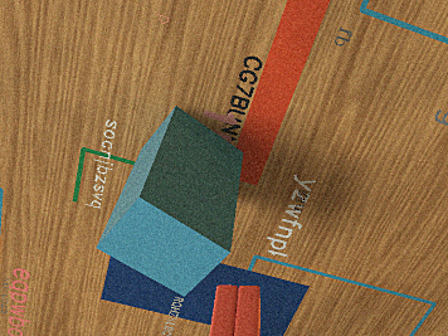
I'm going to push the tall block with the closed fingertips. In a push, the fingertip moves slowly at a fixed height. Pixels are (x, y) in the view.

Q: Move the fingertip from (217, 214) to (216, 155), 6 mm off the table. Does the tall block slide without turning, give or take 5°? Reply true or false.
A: false

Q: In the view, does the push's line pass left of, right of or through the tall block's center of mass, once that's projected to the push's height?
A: Right of it
